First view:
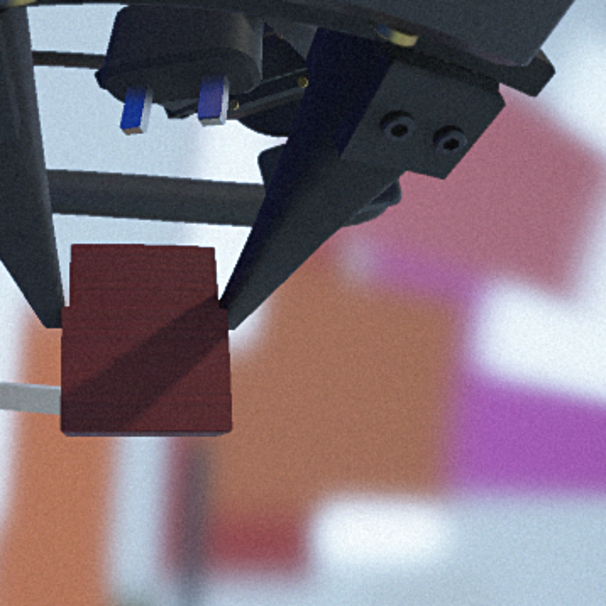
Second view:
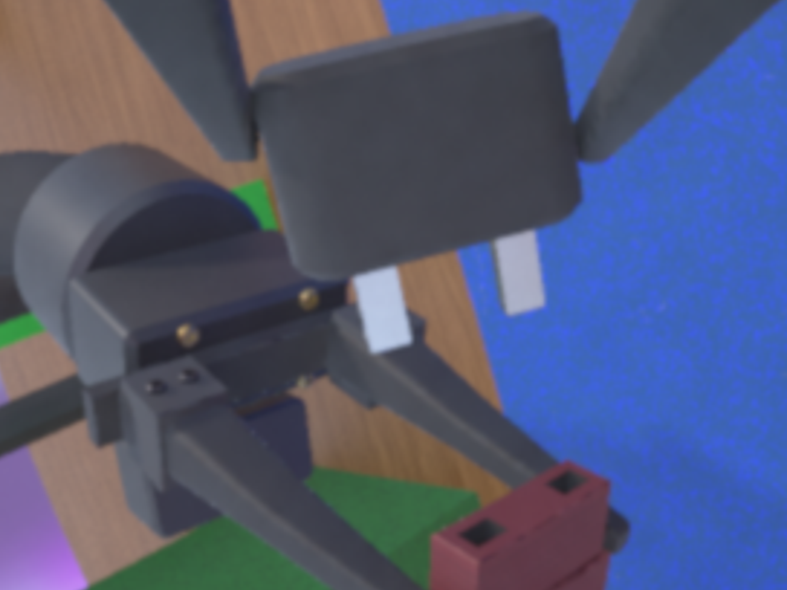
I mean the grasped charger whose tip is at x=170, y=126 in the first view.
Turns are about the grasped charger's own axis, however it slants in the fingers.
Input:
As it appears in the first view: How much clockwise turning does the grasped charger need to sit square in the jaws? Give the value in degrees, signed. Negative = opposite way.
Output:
-9
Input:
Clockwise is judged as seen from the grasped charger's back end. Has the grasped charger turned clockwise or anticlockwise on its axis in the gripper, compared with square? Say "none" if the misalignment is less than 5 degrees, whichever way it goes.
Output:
anticlockwise
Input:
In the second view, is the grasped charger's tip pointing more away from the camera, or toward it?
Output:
away
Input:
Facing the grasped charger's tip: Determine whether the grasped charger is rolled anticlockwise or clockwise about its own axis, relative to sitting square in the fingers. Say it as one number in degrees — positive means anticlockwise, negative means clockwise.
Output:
-9
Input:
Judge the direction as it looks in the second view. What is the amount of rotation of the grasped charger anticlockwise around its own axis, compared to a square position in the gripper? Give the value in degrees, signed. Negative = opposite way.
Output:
9
